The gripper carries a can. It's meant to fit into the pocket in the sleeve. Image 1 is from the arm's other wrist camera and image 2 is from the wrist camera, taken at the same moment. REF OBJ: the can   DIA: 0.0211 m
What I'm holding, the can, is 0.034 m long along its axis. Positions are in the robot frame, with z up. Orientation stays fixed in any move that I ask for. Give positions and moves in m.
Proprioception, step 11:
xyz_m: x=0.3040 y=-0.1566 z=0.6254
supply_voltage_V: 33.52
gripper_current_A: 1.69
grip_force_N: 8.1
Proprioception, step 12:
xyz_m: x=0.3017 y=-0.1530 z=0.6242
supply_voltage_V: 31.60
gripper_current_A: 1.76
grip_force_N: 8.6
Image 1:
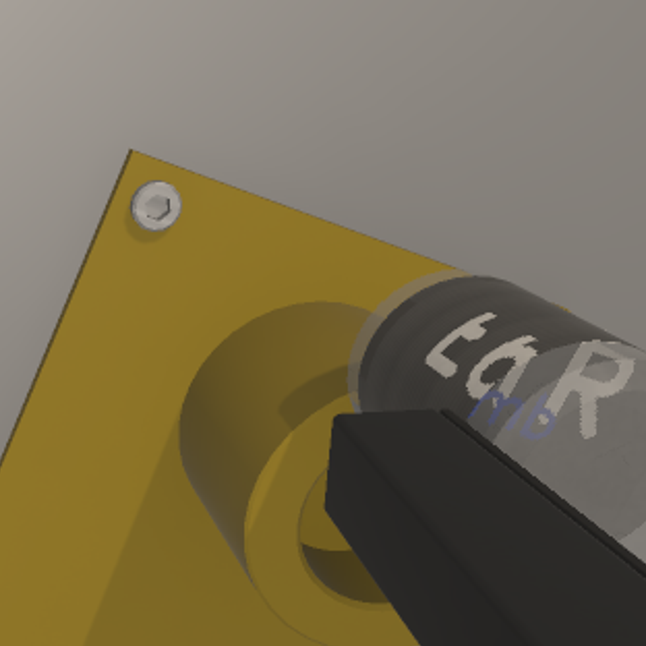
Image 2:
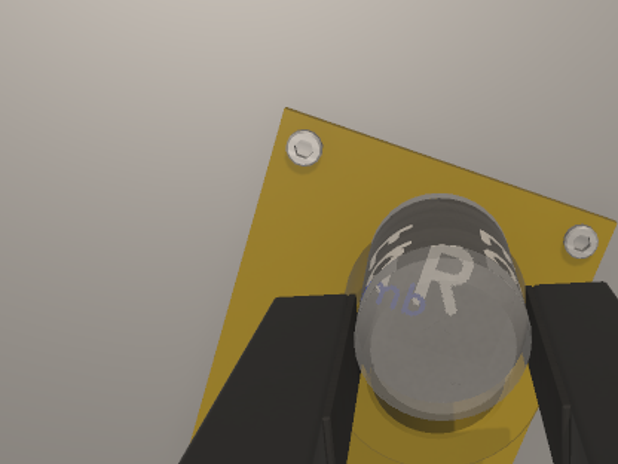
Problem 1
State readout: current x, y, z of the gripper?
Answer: x=0.3017 y=-0.1530 z=0.6242

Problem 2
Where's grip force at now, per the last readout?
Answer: 8.6 N

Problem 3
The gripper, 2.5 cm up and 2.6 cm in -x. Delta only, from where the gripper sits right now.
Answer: x=-0.0260 y=0.0000 z=0.0250

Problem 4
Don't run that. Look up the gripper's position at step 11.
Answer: x=0.3040 y=-0.1566 z=0.6254

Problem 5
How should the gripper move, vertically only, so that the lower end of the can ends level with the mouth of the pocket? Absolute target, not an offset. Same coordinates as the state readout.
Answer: x=0.3017 y=-0.1530 z=0.6219
